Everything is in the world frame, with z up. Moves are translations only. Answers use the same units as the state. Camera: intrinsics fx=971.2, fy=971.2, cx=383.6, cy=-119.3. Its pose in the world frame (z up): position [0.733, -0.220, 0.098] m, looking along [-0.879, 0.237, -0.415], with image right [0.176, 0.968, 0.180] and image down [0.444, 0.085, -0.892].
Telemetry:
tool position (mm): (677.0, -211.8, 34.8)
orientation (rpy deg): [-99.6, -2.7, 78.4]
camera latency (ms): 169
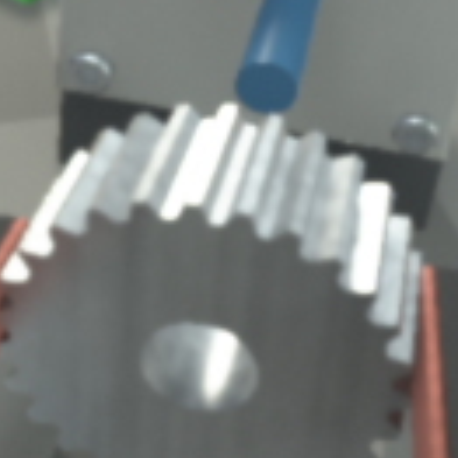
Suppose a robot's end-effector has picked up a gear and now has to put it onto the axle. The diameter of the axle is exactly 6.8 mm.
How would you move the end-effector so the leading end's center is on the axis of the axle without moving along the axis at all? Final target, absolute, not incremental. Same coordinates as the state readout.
(676.7, -213.1, 34.1)
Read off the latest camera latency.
169 ms
